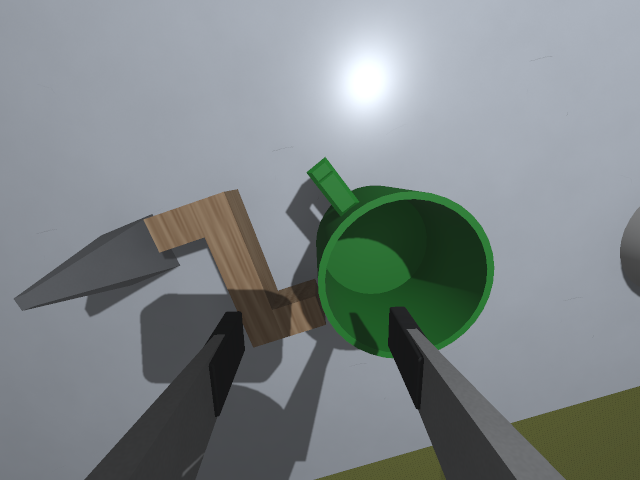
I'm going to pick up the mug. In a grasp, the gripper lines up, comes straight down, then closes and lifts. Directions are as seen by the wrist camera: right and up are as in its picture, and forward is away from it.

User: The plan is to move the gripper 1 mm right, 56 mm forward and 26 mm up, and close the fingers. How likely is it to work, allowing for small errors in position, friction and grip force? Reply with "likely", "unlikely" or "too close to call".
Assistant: likely
